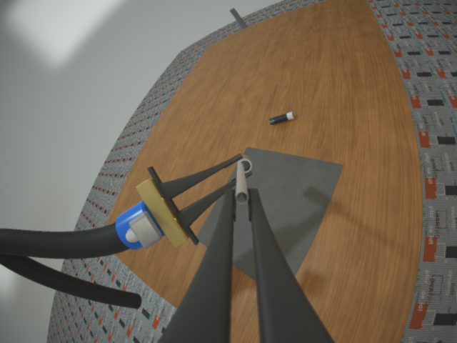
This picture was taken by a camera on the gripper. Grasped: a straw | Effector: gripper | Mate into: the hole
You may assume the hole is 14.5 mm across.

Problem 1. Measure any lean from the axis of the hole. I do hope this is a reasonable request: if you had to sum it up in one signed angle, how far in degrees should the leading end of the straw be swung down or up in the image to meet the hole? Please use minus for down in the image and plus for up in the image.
-1.6°

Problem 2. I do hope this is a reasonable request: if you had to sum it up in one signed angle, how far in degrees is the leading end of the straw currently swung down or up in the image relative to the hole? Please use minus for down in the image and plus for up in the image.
+1.6°

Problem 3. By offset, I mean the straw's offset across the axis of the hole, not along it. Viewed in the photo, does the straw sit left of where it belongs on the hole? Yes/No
Yes

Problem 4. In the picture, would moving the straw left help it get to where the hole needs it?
No

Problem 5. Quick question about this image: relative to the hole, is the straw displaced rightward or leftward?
It's displaced leftward.
